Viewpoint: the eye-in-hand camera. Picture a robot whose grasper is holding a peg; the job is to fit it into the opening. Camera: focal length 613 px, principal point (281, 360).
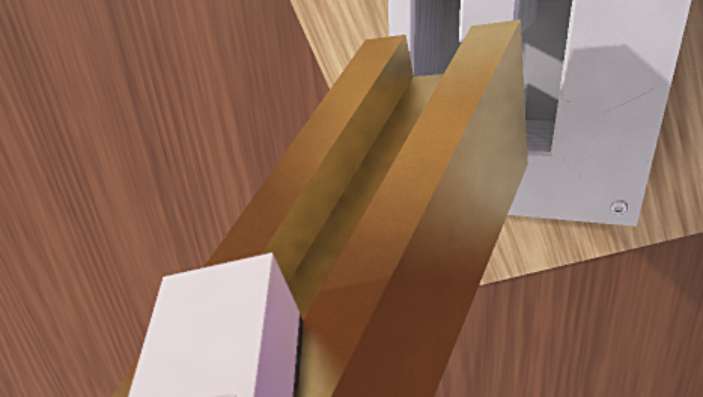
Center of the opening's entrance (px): (483, 77)
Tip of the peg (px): (448, 103)
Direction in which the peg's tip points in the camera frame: [0.44, -0.77, 0.47]
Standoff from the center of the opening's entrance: 16.1 mm
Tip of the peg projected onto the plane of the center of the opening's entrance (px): (464, 86)
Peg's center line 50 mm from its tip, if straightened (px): (382, 171)

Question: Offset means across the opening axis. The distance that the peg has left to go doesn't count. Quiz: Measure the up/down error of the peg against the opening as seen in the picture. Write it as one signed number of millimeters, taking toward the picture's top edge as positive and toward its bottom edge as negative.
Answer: -3.2 mm

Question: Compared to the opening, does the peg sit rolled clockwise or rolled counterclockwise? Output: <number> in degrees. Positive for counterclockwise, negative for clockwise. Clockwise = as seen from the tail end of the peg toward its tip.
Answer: 5

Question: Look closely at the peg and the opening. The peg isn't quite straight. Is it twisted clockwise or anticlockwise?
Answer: anticlockwise

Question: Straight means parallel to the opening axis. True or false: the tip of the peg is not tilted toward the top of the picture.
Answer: False

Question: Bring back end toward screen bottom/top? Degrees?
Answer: Toward screen top, 16°
